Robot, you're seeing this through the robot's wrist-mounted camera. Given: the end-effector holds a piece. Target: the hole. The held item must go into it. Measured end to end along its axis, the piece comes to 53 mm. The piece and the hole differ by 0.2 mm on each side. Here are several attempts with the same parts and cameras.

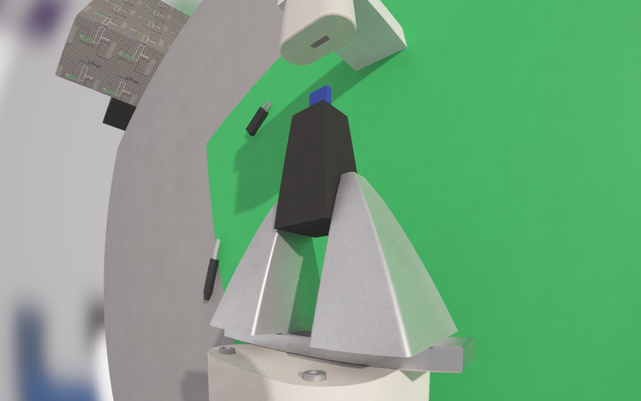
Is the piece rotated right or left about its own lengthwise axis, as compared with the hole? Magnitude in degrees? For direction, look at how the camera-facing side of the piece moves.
0°

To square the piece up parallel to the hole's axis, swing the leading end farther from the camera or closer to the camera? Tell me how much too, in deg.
0°

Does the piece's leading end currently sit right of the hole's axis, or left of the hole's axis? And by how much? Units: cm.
0.00 cm
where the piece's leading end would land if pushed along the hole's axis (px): [320, 42]
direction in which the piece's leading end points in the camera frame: [0.00, -0.95, 0.31]

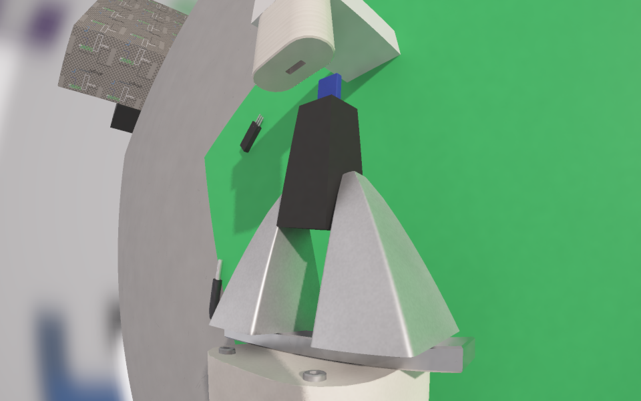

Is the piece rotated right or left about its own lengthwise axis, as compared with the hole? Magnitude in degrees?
1° right

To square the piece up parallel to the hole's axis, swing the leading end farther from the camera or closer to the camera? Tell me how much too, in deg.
9° farther

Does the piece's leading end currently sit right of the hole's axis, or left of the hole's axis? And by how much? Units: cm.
1.27 cm right
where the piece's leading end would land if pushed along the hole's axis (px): [328, 58]
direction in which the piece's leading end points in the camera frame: [0.06, -0.99, 0.11]

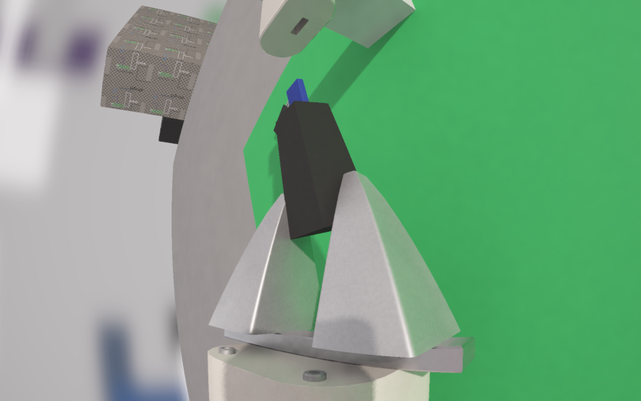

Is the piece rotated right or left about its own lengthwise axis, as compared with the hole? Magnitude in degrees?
3° left

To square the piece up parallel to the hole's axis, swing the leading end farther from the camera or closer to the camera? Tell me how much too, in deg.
6° farther

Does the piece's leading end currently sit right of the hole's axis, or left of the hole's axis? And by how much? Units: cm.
0.25 cm left
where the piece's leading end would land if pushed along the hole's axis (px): [293, 44]
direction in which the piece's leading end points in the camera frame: [-0.24, -0.96, 0.16]

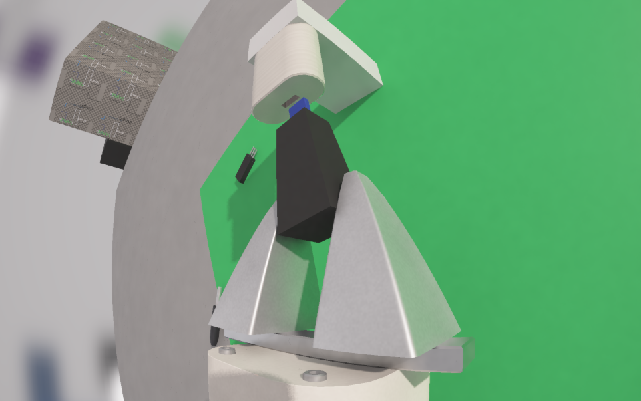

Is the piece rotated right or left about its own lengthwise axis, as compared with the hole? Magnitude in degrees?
2° right

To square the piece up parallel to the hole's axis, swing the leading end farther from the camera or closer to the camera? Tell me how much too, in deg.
5° closer

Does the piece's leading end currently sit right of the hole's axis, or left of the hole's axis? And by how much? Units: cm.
0.32 cm right
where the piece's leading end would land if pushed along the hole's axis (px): [297, 89]
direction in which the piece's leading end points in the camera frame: [-0.19, -0.88, 0.44]

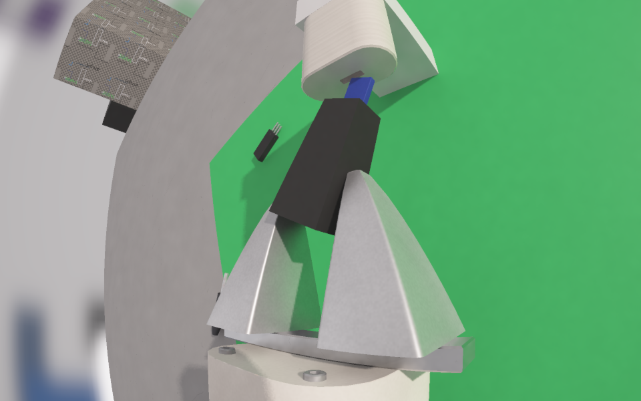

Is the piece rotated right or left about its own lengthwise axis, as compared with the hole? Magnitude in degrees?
2° right

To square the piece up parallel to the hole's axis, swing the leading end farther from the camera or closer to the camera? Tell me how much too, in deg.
12° farther

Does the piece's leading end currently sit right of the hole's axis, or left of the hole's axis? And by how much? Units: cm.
0.38 cm right
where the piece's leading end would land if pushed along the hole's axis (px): [362, 72]
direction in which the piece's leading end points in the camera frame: [0.33, -0.94, 0.05]
